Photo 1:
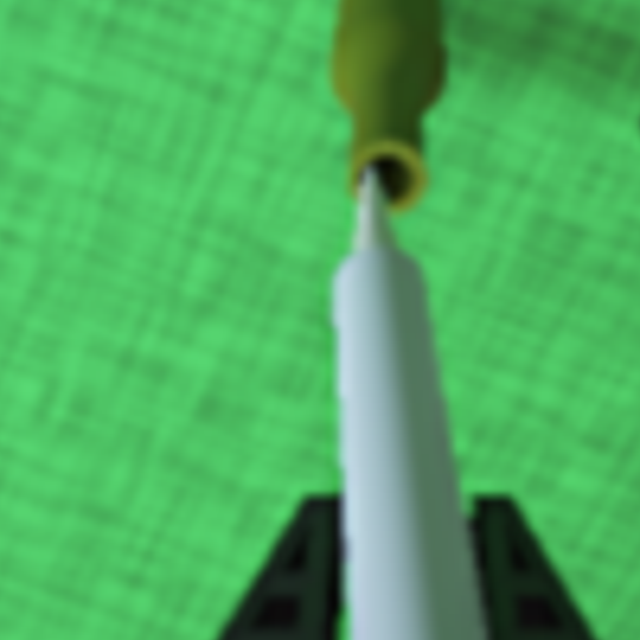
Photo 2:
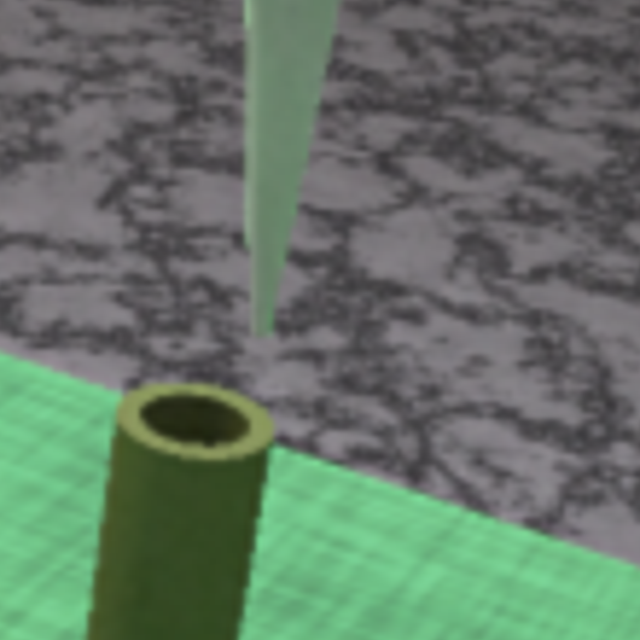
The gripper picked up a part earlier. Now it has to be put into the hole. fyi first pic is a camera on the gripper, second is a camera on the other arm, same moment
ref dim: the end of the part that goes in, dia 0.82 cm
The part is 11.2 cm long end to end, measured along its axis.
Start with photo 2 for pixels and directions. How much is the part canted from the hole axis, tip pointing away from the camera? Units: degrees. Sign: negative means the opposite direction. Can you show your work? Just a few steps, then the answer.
If it were straight, the part would be seen about 65° from end-on
It's seen about 62° from end-on
Its tail end leans 65 - 62 = 3° towards the camera, so its tip points away from the camera
Answer: +3
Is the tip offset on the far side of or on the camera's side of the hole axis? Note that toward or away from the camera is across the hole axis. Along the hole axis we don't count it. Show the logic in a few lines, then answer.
Photo 2: tip at (259,331), hole at (195,419)
Photo 1: tip at (369,173), hole at (387,179)
Let g be the gap along the axis, d the offset away from photo 2's camera, and s the offset to the right in photo 2
s ≈ 4.0 mm
In photo 2 it looks 7.7 mm out along the axis: 0.89 g + 0.45 d - 0.01 s = 7.7
In photo 1 it looks -2.8 mm across the axis (right is positive): -1.0 d + 0.02 s = -2.8
Solving: g = 7.2 mm, d = 2.9 mm
Answer: Far side
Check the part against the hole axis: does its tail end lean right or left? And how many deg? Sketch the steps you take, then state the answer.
Tip at (259,331)
20 mm back along its center line: (282,102)
If it were straight, that would be at (293,98)
The difference has a component of 10.2 px left
At about 12.94 px/mm, that's 10.2 / 12.94 = 0.8 mm
Its tail end leans asin(0.8 / 20) = 2° that way, so its tip points right
Answer: 2° left
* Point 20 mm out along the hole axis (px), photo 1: (386,232)
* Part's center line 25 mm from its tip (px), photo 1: (377,249)
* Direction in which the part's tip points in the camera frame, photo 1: [-0.10, -0.36, 0.93]
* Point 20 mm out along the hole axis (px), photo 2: (227,190)
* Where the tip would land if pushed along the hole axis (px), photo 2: (247,411)
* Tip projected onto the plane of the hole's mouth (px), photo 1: (370,155)
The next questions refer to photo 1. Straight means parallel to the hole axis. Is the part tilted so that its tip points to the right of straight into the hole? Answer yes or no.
no
